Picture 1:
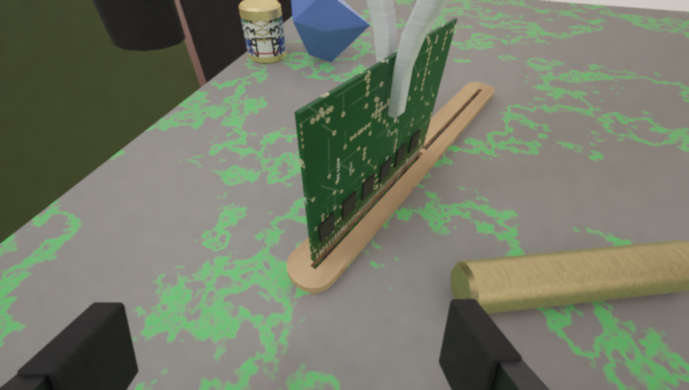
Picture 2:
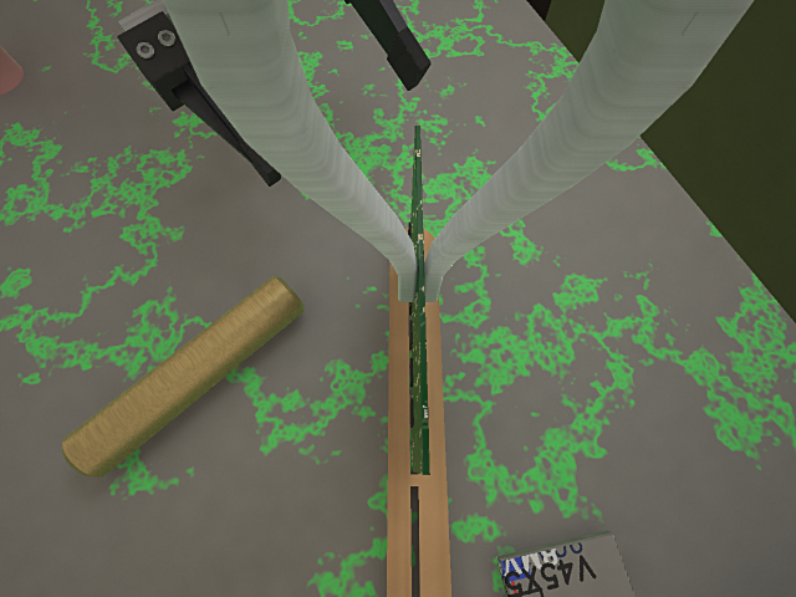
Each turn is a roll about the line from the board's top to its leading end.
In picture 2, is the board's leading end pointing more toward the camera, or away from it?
away
